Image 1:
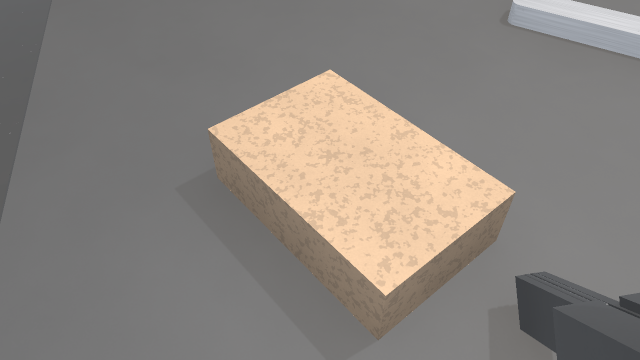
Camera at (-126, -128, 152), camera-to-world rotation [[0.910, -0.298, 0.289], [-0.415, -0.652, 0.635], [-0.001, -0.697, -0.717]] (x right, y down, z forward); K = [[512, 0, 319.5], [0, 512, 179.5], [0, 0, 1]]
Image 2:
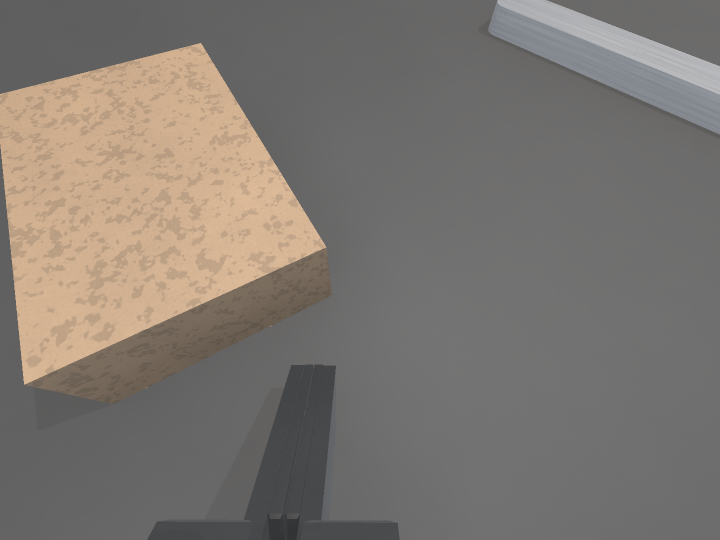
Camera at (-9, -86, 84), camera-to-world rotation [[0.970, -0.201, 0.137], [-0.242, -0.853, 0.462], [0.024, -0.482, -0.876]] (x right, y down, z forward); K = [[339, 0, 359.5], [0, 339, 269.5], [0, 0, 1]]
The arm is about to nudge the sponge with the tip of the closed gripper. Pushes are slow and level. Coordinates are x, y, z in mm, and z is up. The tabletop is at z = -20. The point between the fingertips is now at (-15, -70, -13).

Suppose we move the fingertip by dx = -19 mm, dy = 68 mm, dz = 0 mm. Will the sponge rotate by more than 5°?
Yes.

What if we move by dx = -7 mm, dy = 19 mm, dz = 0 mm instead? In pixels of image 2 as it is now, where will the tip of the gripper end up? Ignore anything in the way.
(278, 334)

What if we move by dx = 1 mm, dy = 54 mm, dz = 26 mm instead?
(275, 178)
